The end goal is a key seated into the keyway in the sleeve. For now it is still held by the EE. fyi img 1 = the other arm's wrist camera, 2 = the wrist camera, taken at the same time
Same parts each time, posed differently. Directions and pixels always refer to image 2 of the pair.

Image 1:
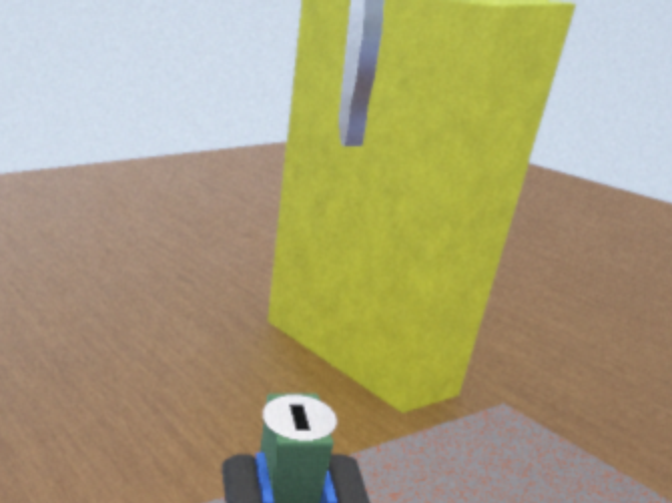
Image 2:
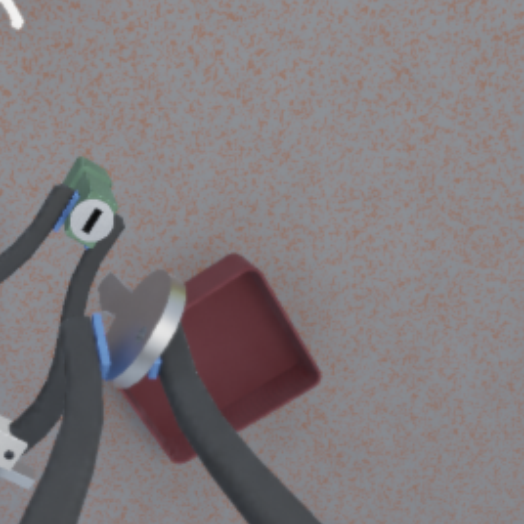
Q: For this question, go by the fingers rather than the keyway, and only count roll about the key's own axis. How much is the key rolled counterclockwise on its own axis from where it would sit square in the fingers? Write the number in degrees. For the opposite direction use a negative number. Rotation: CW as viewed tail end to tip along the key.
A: -30
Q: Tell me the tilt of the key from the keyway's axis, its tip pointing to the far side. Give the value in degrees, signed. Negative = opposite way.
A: 8
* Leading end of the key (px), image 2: (104, 286)
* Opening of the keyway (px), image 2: (91, 220)

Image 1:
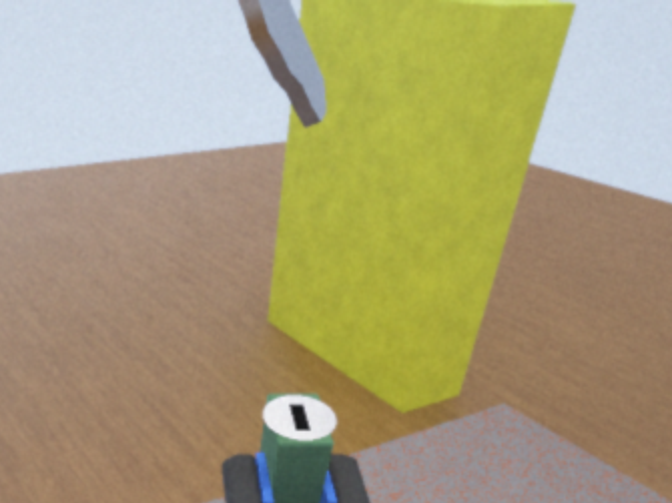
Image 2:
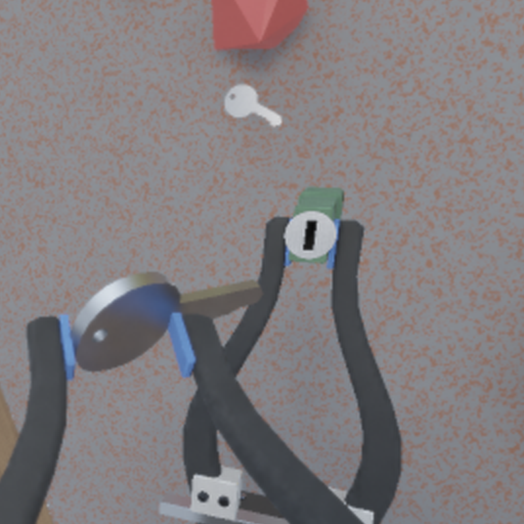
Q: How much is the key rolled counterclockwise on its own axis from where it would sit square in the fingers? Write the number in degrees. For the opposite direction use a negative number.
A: -26
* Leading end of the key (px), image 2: (257, 294)
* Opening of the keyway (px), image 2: (310, 235)

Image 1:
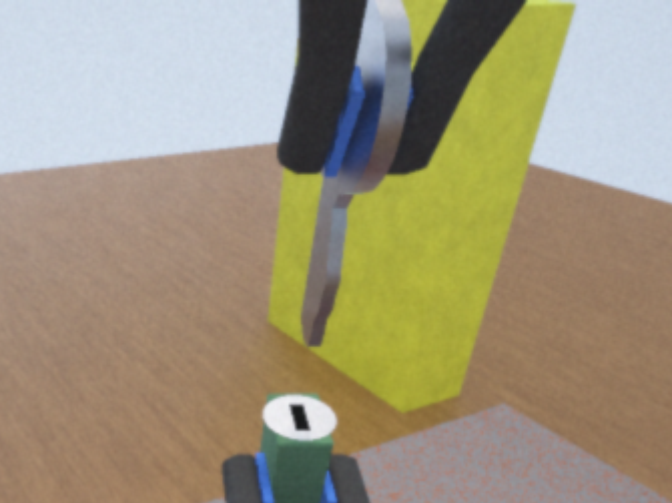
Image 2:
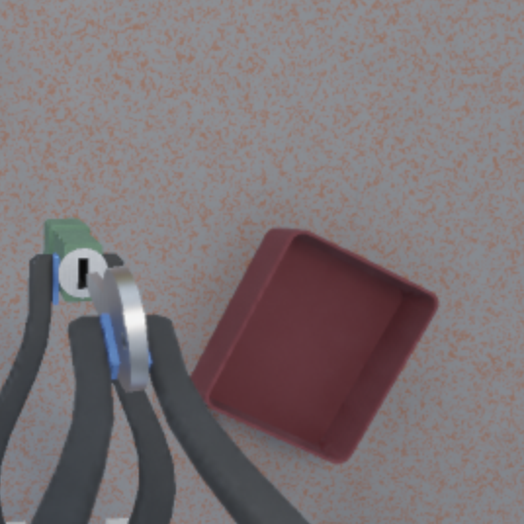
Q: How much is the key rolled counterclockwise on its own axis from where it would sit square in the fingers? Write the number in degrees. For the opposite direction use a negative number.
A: 8
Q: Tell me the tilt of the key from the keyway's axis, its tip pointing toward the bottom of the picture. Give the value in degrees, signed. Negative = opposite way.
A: 0
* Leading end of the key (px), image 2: (92, 286)
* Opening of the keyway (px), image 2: (83, 273)

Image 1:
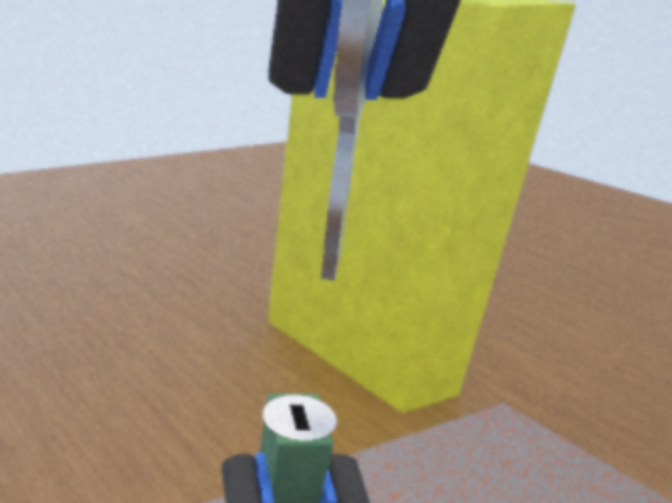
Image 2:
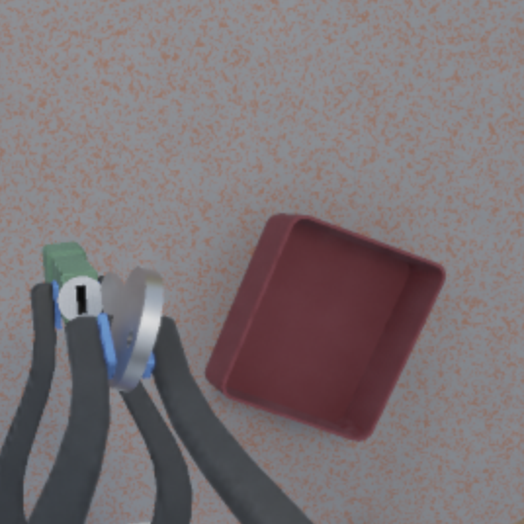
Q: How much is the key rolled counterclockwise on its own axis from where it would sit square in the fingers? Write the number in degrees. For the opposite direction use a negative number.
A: -14
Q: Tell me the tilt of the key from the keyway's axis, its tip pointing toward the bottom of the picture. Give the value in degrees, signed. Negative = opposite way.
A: 0
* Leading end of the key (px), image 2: (105, 285)
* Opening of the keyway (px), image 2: (81, 299)

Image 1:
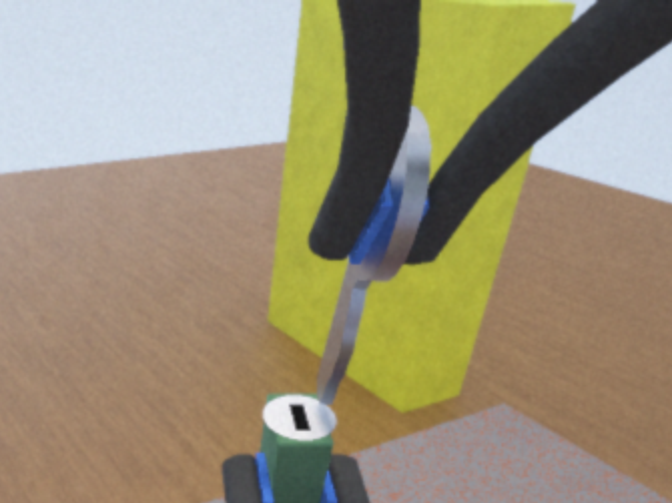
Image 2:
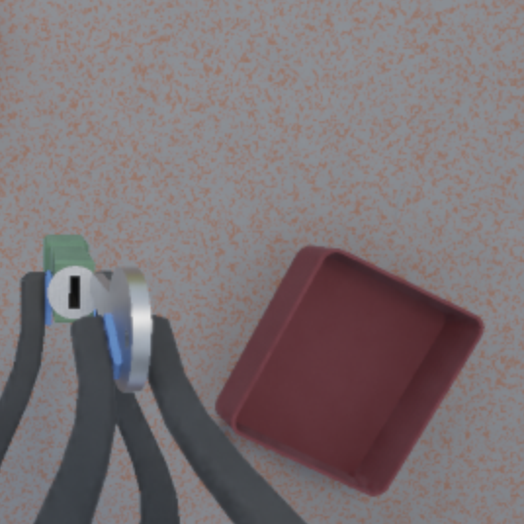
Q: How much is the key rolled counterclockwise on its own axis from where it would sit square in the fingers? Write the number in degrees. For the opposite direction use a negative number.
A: 0
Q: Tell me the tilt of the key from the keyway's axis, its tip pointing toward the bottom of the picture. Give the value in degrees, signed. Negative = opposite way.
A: -1
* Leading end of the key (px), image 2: (94, 286)
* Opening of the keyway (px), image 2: (74, 292)
